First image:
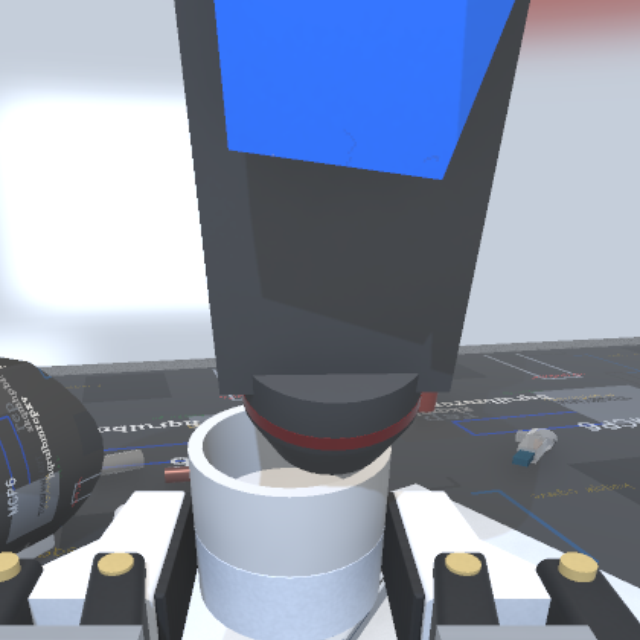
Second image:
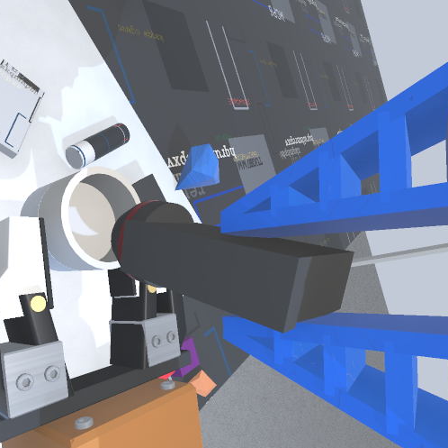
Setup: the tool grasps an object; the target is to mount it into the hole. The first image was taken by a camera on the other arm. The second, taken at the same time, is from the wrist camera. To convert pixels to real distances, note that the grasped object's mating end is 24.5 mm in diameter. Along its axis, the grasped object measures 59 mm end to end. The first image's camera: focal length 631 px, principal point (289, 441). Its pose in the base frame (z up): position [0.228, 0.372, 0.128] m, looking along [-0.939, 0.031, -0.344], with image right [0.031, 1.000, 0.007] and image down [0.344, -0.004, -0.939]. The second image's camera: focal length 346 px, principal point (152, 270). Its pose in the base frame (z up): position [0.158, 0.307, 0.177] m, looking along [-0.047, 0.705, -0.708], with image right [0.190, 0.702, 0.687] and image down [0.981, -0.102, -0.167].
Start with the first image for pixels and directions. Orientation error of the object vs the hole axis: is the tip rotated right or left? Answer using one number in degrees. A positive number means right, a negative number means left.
0
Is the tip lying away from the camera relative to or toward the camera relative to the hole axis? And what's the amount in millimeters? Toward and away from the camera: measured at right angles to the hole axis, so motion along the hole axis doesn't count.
Toward, 6 mm
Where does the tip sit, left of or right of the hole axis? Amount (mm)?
Right, 6 mm
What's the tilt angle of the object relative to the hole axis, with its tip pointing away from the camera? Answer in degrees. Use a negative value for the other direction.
15
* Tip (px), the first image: (329, 433)
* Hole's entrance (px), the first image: (289, 441)
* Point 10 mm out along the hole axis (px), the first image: (289, 383)
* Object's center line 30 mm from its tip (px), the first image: (336, 241)
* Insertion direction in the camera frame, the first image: [0.00, 0.88, 0.47]
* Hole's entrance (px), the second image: (107, 218)
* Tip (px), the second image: (132, 236)
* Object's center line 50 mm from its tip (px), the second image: (280, 276)
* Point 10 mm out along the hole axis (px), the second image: (127, 213)
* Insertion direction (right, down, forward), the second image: [-0.70, 0.02, 0.71]
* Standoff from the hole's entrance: 5 mm
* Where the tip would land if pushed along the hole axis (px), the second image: (122, 238)
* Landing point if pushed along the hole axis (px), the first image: (328, 461)
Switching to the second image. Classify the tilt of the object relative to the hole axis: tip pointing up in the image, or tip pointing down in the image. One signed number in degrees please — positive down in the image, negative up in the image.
-15
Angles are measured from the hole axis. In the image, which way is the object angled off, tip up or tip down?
Tip up
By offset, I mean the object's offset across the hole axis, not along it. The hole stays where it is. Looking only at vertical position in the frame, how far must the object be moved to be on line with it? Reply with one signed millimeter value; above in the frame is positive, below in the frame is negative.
+7 mm
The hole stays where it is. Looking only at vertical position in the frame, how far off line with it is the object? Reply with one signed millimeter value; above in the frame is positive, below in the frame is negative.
-7 mm
